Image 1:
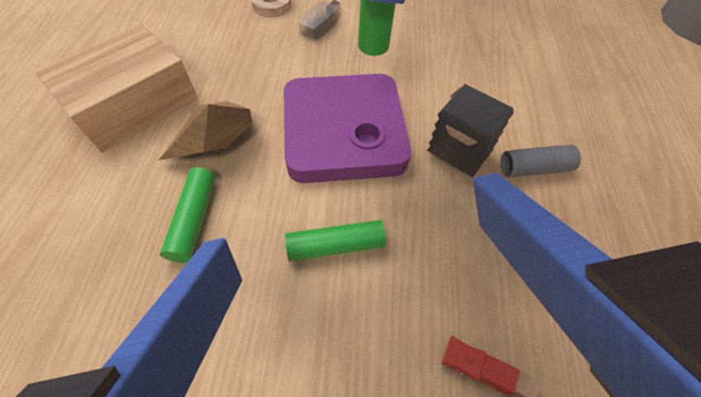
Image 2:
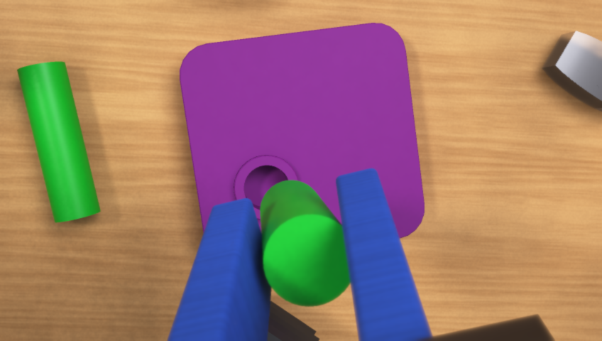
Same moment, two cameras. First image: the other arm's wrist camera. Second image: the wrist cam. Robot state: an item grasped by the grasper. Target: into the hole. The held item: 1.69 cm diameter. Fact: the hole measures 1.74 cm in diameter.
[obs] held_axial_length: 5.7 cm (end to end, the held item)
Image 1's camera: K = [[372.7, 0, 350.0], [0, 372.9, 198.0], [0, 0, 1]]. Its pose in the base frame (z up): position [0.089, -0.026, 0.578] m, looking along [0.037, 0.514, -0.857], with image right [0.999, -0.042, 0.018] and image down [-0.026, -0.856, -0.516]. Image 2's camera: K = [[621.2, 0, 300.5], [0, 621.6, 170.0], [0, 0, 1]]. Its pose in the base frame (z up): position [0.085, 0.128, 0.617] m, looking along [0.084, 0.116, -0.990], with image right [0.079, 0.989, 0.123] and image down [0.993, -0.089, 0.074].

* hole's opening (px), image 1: (367, 132)
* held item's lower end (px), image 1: (373, 44)
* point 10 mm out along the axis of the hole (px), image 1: (368, 122)
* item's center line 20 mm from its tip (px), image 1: (377, 10)
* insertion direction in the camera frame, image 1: [-0.02, 0.52, 0.86]
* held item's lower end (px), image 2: (291, 210)
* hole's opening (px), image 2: (266, 188)
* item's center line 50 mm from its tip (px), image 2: (306, 251)
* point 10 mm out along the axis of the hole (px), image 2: (268, 190)
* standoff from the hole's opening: 67.3 mm
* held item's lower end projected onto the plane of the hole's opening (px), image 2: (272, 186)
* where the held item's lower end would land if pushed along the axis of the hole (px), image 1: (366, 130)
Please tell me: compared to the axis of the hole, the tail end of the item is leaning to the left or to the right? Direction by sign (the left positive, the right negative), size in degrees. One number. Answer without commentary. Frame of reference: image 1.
-1
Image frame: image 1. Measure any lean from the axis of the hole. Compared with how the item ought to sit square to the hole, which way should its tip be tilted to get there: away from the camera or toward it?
Toward it
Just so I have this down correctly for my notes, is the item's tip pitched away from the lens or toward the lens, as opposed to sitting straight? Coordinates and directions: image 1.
Away
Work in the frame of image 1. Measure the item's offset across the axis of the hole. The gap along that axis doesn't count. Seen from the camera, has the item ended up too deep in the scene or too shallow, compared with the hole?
Too deep
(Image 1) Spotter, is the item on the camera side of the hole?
No
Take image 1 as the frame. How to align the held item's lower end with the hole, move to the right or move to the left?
right
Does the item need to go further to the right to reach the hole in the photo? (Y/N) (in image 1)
Y
